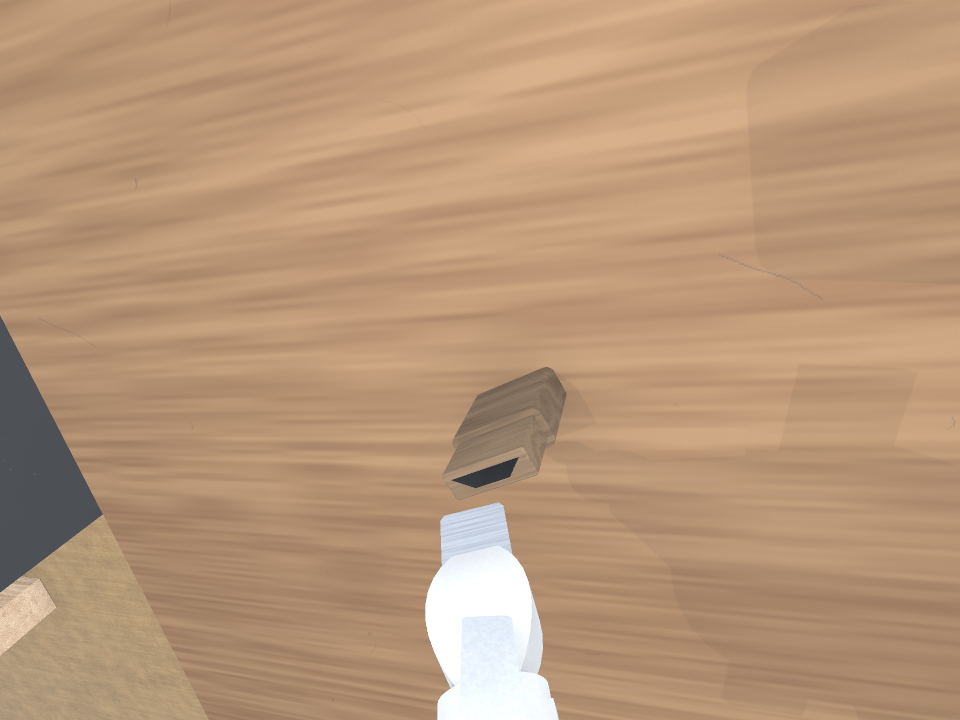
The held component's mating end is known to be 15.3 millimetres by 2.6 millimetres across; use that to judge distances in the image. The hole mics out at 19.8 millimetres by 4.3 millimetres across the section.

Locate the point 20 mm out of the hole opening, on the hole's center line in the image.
[465, 532]
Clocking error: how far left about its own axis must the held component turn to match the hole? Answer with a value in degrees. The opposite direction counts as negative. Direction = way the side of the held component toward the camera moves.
18
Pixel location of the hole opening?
[488, 475]
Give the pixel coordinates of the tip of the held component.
[472, 512]
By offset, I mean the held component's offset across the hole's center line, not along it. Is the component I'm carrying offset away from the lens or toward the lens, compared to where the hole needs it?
It's offset away from the lens.
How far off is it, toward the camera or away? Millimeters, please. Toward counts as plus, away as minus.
-6 mm
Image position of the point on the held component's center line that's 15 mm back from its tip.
[478, 562]
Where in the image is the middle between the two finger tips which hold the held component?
[487, 649]
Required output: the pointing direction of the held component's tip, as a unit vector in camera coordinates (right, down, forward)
[-0.08, -0.45, 0.89]
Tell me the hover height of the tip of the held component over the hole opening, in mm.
7
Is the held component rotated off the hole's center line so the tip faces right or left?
left
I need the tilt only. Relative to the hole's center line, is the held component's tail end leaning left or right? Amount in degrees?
20 degrees right
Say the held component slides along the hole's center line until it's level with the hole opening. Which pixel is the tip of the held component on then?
[480, 493]
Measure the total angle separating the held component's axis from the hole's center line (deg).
20
